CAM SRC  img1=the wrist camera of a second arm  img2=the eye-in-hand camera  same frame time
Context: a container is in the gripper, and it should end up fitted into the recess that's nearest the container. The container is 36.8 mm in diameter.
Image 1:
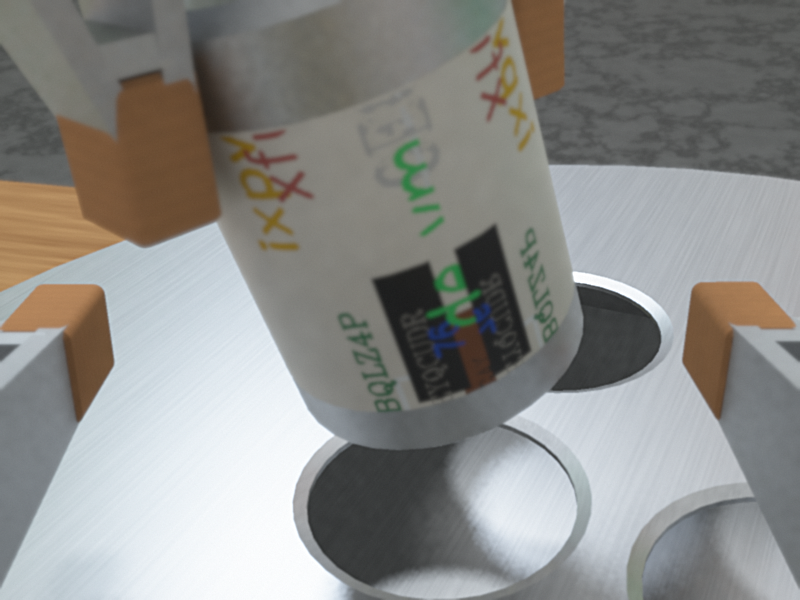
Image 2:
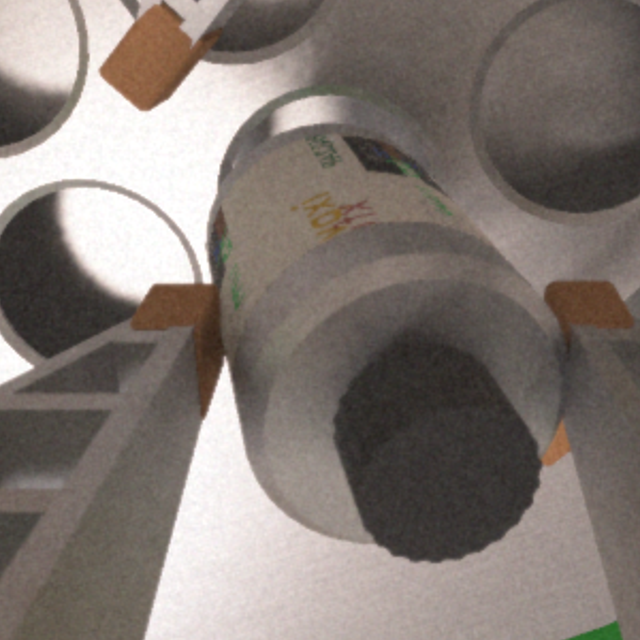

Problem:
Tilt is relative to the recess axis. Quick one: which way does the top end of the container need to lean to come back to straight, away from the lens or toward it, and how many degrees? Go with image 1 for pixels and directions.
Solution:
Away from the lens, 6.2°
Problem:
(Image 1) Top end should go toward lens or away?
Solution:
away
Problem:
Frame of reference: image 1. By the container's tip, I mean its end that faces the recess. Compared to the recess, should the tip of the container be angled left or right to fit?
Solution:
Left.
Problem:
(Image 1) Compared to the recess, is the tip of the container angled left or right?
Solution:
Right.
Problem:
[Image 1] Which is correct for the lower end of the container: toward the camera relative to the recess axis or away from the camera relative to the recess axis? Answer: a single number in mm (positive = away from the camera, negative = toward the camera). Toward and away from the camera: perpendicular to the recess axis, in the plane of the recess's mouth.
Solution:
-0.6
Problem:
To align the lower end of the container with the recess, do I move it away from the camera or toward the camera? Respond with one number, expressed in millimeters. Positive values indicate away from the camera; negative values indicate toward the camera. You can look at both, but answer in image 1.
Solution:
0.6
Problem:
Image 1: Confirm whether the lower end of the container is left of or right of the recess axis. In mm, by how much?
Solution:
0.9 mm right
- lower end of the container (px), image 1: [441, 353]
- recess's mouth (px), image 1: [440, 490]
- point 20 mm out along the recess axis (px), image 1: [435, 372]
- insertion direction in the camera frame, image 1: [0.06, 0.87, 0.49]
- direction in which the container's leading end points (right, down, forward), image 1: [0.29, 0.78, 0.56]
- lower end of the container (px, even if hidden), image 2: [323, 234]
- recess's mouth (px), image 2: [332, 202]
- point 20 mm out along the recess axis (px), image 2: [326, 235]
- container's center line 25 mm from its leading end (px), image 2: [358, 303]
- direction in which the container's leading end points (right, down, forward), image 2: [-0.24, -0.43, 0.87]
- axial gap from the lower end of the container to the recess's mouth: 23.3 mm
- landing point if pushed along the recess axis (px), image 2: [330, 196]
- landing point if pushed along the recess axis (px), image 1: [447, 493]
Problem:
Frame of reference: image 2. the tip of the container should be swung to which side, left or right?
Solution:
right
